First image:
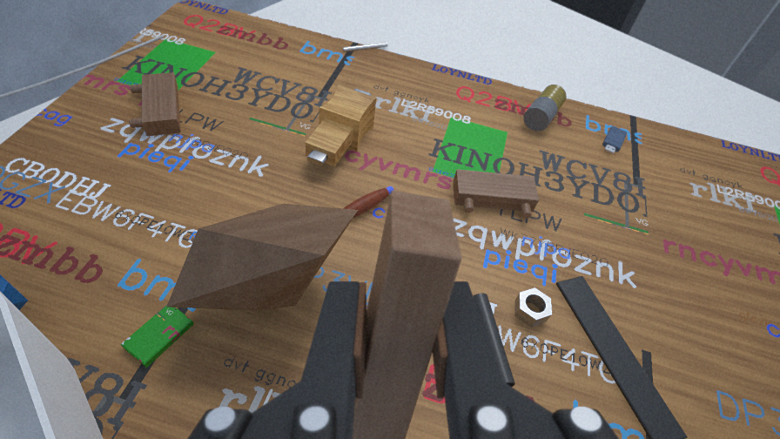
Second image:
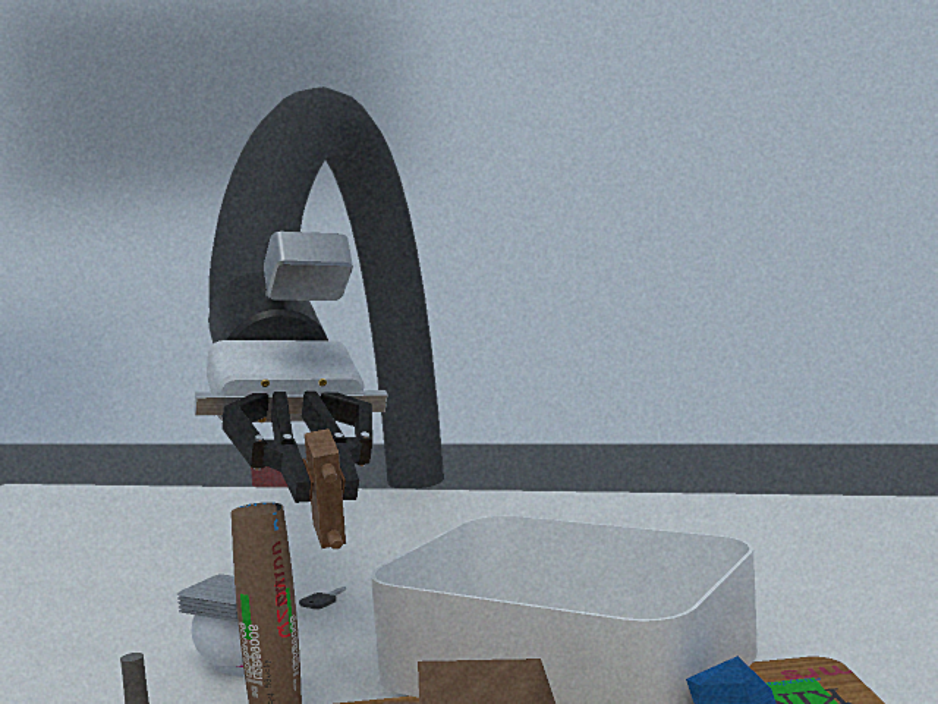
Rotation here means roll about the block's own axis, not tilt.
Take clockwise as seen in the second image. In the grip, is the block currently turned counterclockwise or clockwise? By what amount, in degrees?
Counterclockwise, 10.4 deg
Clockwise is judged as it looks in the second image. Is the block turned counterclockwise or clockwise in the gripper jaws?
Counterclockwise
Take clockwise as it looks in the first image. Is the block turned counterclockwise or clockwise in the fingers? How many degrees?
Clockwise, 10.4 deg
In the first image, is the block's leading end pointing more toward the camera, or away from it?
Away
